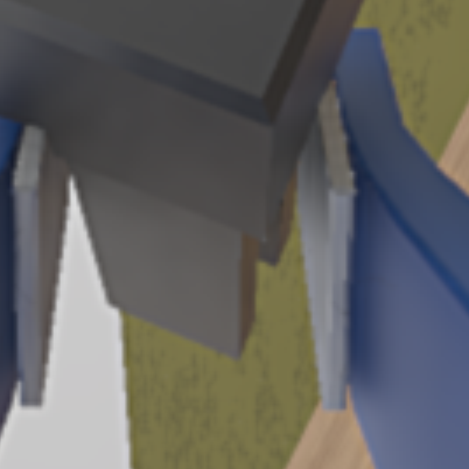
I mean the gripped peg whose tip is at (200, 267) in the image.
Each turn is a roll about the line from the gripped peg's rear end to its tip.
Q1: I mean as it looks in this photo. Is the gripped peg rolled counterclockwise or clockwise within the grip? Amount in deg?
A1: clockwise, 23°
